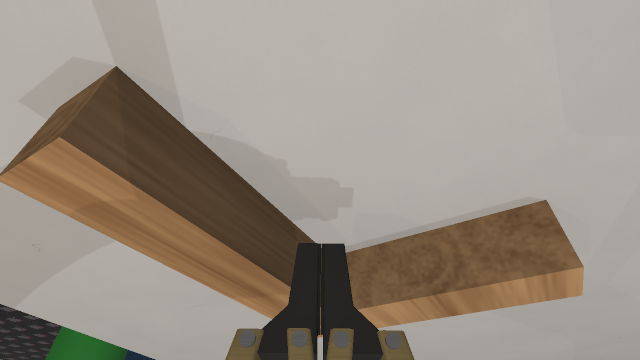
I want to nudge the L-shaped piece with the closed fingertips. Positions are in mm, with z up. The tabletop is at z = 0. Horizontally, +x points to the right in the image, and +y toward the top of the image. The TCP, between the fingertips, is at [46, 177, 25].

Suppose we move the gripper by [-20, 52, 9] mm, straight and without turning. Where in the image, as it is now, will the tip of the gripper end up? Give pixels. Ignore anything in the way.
[242, 189]

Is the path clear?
Yes

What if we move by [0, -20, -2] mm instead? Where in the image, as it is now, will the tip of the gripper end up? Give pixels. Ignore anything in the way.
[321, 275]

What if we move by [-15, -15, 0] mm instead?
[284, 274]

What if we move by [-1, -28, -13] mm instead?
[318, 261]

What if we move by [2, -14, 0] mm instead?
[325, 273]

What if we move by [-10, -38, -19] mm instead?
[301, 260]
